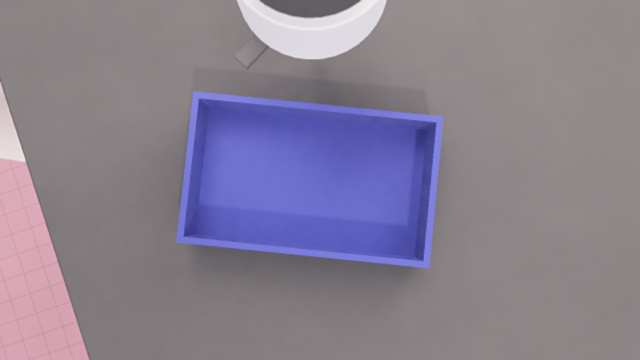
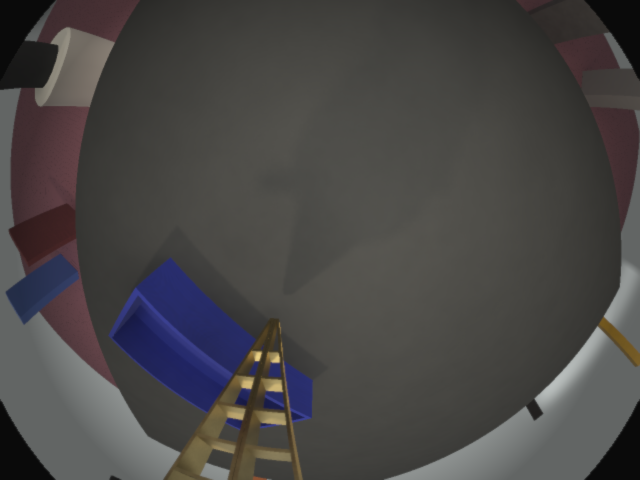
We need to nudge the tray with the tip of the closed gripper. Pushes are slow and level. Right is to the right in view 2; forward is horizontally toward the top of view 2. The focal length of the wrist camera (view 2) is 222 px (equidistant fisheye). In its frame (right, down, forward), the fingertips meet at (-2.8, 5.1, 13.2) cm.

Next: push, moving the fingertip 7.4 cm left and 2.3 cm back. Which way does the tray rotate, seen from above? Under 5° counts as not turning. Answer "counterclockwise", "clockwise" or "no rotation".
counterclockwise
